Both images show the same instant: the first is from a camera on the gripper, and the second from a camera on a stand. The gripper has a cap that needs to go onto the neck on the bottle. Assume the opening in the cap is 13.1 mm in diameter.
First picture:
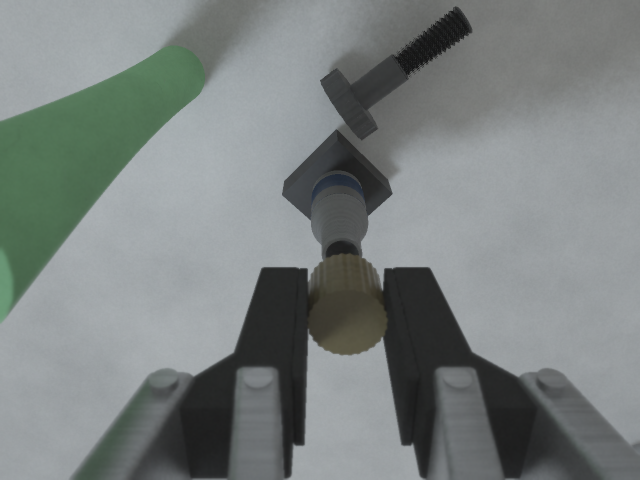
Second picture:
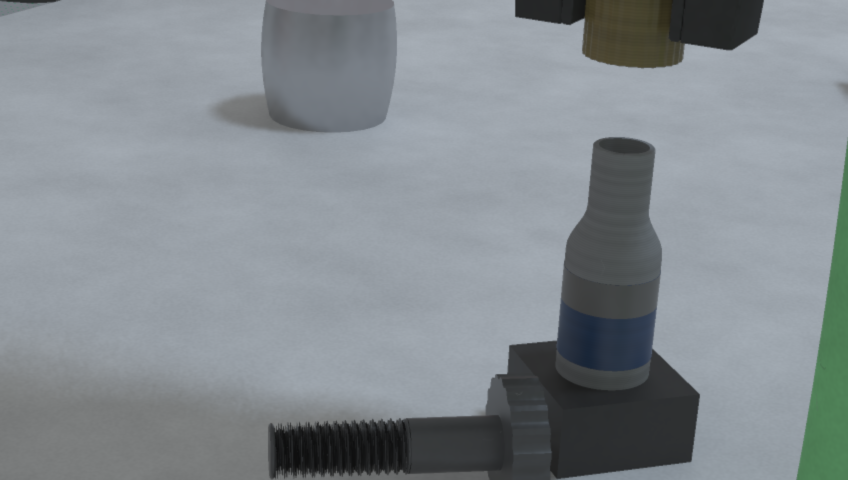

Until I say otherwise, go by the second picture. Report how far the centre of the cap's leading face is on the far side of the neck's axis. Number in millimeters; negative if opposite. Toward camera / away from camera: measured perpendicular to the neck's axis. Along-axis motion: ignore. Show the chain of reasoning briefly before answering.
The second picture: leading end at (632, 55), neck at (624, 145)
The first picture: leading end at (344, 285), neck at (342, 255)
Let g be the gap along the axis, d the offset away from the second picture's camera, and s the offset to the right in the second picture
s ≈ -0.2 mm
In the second picture it looks 15.9 mm out along the axis: 0.96 g + 0.29 d = 15.9
In the first picture it looks 7.4 mm out along the axis: 0.48 g + 0.85 d + 0.21 s = 7.4
Solving: g = 16.8 mm, d = -0.7 mm
Answer: -0.7
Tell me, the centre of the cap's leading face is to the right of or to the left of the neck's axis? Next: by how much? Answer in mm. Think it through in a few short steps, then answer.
Leading end at (632, 55), neck at (624, 145)
Gap along the axis ≈ 16.9 mm
Pushed straight on, it lands at (623, 146)
Its miss has a component of 1.2 px left
Scale that way ≈ 5.59 px/mm
Offset = 1.2 / 5.59 = 0.2 mm
Answer: Left, 0.2 mm
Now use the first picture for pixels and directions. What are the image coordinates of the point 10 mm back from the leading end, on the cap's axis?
(346, 307)
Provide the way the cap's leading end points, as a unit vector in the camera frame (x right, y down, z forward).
[0.00, -0.45, 0.89]
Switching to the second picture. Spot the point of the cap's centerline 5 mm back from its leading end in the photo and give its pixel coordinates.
(635, 27)
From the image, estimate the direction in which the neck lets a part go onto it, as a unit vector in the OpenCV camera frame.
[-0.05, 0.93, 0.36]
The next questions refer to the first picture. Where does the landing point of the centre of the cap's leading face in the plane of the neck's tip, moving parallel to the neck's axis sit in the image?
(341, 252)
